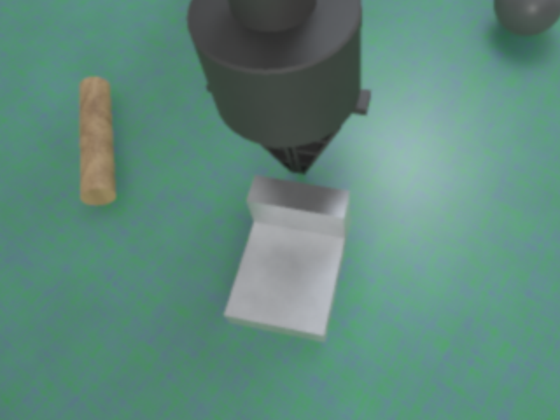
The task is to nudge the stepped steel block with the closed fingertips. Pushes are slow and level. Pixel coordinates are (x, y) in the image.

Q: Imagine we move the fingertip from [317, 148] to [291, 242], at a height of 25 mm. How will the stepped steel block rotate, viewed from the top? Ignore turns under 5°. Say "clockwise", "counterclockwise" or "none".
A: none
